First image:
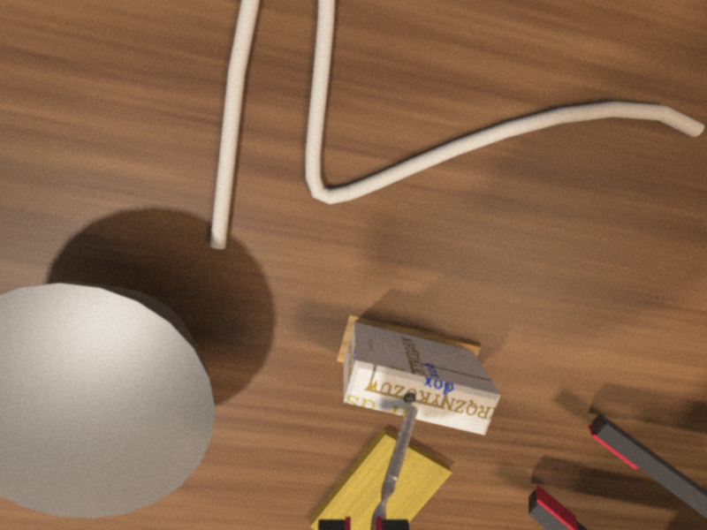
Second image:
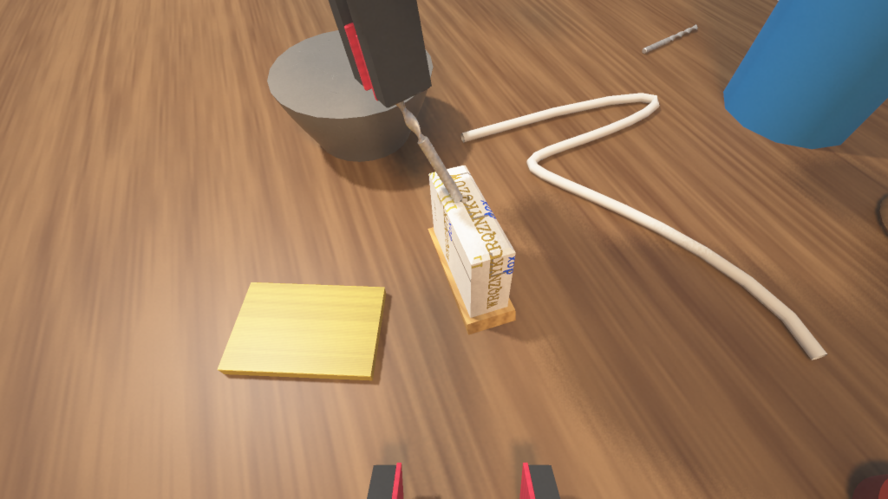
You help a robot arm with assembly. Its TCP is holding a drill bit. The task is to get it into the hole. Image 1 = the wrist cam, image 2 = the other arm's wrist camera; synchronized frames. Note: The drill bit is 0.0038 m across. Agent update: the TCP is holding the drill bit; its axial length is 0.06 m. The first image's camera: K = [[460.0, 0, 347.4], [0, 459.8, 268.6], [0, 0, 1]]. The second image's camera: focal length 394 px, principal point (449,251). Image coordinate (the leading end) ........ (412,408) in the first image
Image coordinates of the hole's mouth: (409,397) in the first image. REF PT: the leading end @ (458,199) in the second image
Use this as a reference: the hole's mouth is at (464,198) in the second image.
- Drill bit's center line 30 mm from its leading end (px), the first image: (387,489)
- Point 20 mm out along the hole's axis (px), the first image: (418,434)
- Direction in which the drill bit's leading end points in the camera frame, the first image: [0.34, -0.52, 0.78]
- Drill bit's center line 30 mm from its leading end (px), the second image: (417,131)
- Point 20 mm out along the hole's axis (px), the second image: (463,154)
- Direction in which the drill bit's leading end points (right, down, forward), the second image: [0.47, 0.66, 0.58]
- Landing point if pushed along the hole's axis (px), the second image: (458,202)
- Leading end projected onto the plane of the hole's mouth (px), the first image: (411,405)

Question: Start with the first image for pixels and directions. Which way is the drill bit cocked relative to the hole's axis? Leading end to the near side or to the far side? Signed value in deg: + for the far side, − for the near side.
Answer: -13

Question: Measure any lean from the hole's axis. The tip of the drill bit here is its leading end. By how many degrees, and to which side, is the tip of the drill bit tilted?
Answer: 24° to the right

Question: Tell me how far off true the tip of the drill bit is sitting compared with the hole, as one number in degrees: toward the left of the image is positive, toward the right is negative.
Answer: -24°

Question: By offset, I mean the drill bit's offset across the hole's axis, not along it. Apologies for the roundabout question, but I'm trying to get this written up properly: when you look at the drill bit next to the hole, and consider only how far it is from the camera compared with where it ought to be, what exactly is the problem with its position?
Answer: It's too far from the camera

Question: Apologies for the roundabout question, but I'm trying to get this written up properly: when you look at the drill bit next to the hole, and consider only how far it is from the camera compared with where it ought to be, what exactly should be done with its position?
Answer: Move it closer to the camera

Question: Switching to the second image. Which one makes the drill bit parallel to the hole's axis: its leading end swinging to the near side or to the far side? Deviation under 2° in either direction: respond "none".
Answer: Far side

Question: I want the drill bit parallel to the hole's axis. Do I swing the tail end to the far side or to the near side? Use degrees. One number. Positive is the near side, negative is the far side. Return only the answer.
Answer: 8
